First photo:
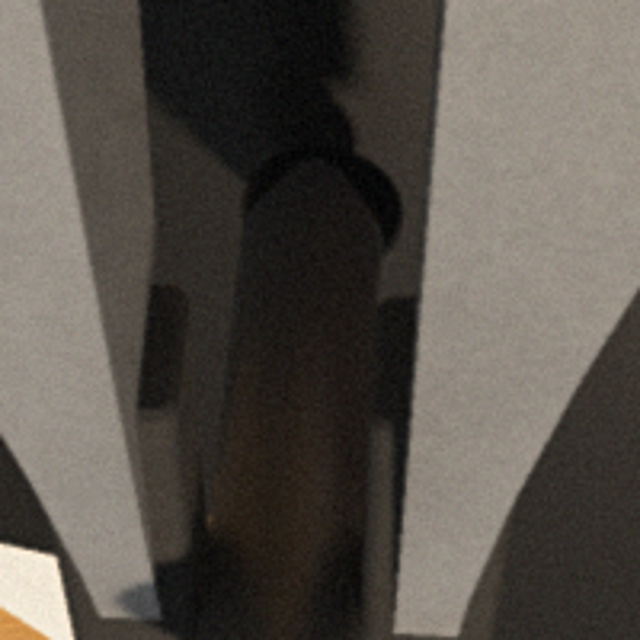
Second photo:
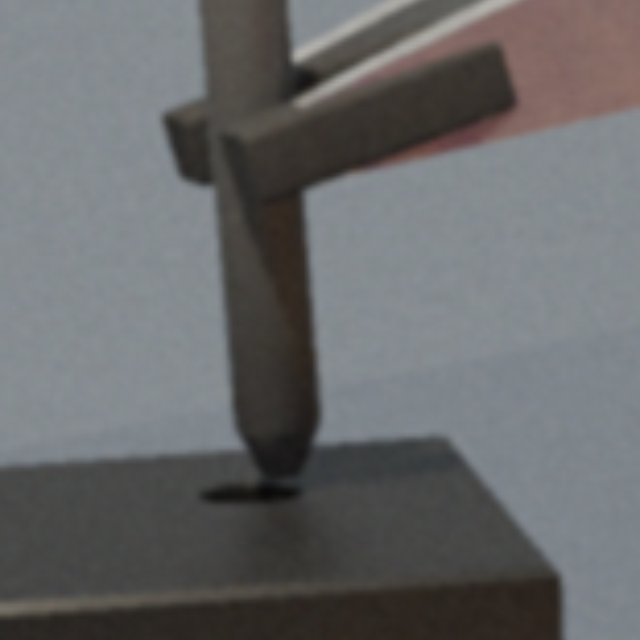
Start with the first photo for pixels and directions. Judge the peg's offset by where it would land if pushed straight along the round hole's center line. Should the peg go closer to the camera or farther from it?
Farther
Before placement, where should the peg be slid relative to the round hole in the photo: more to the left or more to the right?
It should be slid more to the right.
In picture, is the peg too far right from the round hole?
No
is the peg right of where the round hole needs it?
no
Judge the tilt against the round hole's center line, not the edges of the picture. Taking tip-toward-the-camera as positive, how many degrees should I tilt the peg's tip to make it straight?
-2 degrees
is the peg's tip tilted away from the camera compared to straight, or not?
no
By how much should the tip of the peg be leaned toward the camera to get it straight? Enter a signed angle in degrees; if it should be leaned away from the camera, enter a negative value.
-2°
